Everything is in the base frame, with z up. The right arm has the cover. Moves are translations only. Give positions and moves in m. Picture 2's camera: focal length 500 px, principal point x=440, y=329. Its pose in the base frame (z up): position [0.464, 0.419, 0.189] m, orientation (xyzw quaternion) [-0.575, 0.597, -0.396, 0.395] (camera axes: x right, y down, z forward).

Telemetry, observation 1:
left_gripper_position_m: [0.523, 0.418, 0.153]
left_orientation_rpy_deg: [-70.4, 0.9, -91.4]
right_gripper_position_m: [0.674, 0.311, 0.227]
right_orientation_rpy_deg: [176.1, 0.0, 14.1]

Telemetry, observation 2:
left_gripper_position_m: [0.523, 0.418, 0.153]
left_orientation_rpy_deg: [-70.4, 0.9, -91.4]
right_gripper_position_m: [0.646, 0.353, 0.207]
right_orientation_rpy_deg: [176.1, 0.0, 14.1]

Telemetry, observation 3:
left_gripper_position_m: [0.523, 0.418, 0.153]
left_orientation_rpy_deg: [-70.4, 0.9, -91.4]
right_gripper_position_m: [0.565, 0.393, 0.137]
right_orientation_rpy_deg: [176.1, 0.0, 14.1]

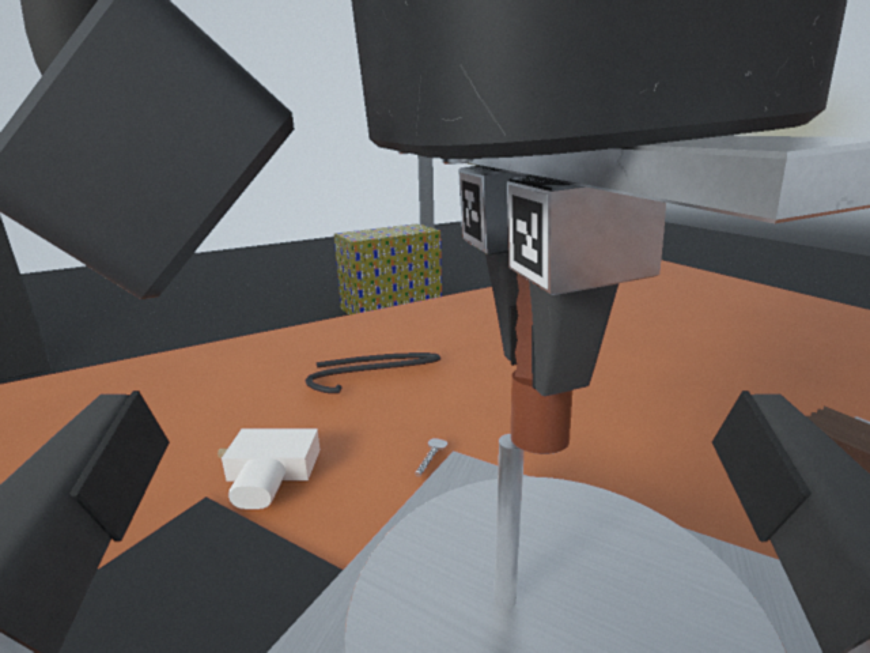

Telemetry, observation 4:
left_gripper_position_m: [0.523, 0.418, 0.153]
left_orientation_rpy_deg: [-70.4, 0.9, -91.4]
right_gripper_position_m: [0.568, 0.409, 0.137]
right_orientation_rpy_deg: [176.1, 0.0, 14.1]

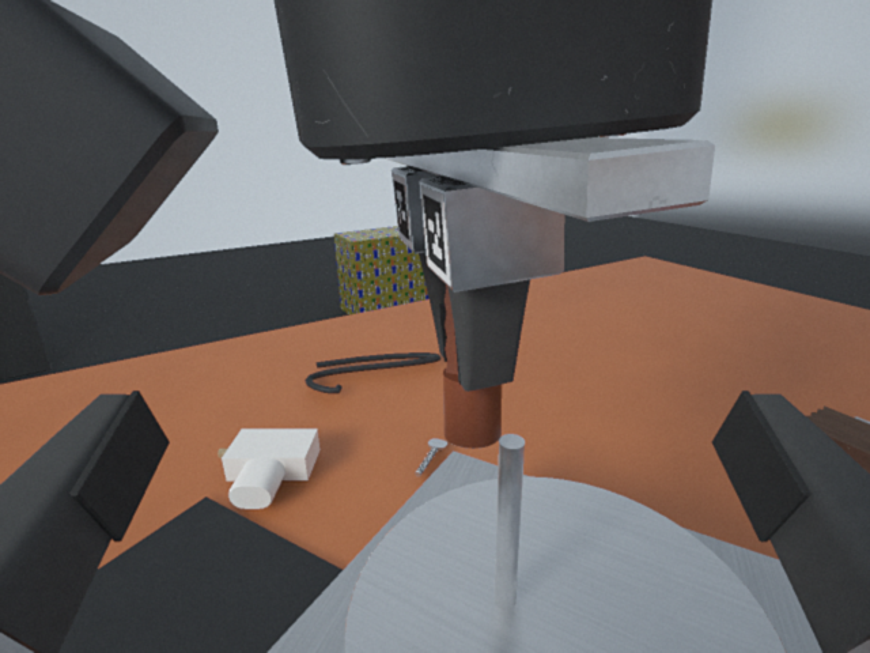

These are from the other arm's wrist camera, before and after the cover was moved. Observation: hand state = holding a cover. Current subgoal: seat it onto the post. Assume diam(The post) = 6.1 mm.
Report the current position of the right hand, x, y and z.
[0.568, 0.409, 0.137]
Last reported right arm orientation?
[176.1, 0.0, 14.1]
